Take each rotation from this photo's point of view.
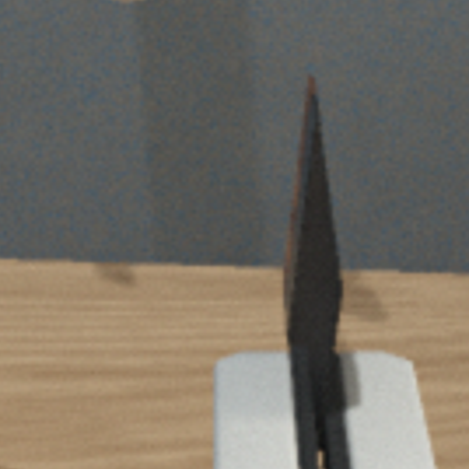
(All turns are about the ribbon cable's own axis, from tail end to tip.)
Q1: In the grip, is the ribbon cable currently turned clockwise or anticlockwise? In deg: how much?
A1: Clockwise, 5°
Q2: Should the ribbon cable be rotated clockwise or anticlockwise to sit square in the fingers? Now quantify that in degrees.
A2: Anticlockwise, 5°
